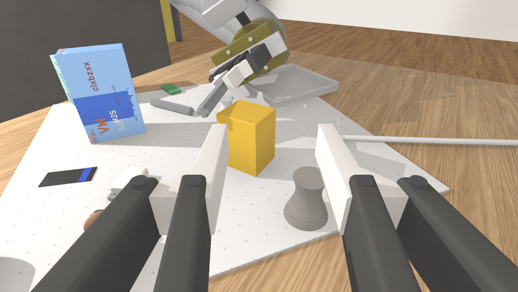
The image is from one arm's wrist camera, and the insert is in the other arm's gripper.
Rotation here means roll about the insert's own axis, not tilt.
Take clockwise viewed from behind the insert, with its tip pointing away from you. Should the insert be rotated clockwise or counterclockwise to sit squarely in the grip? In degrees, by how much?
17.9 degrees clockwise
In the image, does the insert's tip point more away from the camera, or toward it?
Toward
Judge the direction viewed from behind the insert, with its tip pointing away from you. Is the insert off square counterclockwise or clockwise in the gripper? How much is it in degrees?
17.9 degrees counterclockwise
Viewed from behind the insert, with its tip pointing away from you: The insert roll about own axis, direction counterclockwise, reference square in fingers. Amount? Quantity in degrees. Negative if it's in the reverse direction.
17.9
